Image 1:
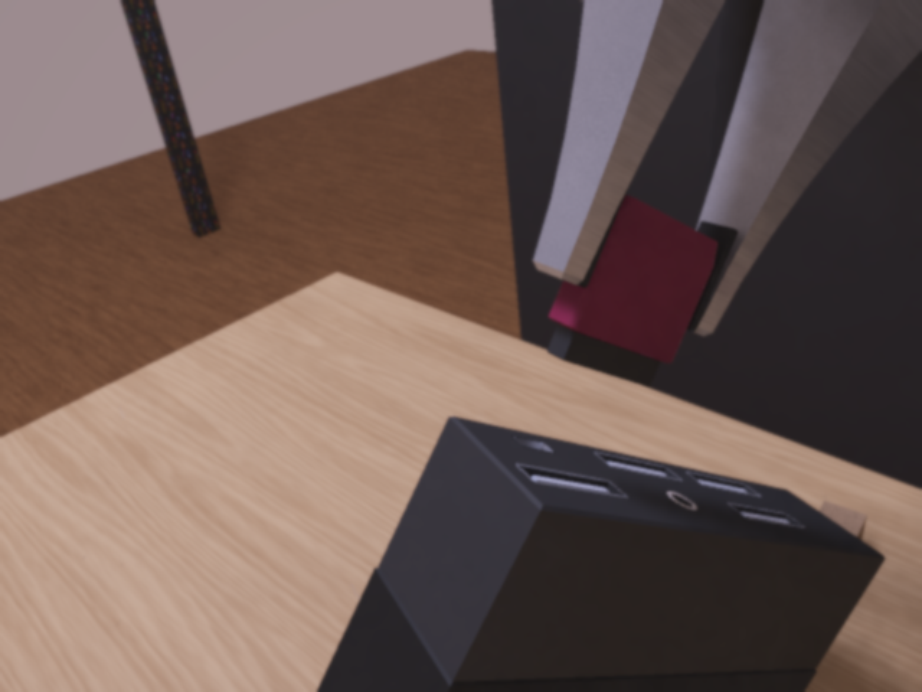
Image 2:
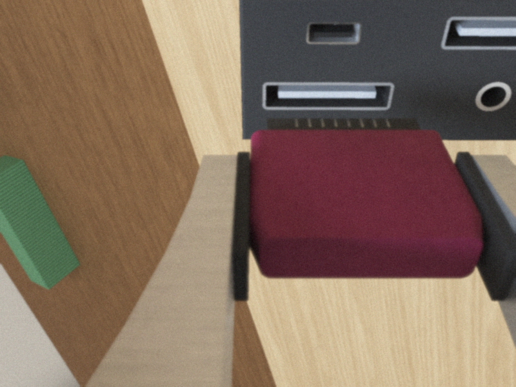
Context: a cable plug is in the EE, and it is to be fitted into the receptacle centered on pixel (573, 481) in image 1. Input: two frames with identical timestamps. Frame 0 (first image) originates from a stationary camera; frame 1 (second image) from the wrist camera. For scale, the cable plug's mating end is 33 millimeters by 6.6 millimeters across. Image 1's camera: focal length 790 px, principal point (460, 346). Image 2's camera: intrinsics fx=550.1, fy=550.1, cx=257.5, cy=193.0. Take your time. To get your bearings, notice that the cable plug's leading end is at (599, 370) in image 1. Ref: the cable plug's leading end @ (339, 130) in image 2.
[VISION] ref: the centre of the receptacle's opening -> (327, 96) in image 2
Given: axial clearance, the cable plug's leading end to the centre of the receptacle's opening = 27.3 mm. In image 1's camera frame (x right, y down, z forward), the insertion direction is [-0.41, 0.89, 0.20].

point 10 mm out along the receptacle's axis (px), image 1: (591, 447)
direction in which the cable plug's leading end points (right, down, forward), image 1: [-0.37, 0.92, 0.12]
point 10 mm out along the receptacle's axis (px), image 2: (330, 117)
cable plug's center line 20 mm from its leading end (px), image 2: (351, 183)
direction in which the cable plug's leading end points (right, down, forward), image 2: [0.00, -0.60, 0.80]
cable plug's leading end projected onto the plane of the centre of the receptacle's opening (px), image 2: (328, 67)
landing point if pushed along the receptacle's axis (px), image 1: (552, 463)

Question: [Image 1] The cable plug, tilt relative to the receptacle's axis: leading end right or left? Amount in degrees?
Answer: 4 deg right

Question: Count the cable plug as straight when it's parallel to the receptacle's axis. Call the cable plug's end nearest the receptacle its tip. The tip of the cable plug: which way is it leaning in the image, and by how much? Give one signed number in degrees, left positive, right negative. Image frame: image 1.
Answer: -4°

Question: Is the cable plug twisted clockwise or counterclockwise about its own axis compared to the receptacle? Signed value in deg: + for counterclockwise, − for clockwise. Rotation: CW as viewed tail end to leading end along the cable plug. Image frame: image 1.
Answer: 0

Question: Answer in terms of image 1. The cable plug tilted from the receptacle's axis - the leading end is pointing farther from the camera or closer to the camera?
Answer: closer

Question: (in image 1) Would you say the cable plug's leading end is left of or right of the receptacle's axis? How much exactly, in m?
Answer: 0.0068 m left

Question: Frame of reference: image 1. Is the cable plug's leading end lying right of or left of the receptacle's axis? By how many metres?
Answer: 0.0068 m left

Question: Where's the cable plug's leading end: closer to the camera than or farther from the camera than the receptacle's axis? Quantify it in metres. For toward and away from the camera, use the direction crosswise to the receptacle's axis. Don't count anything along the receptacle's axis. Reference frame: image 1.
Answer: 0.0056 m farther

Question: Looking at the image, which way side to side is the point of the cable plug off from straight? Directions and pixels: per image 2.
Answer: Left

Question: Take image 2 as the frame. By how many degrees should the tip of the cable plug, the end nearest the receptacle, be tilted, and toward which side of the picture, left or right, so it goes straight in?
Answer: 2° to the right
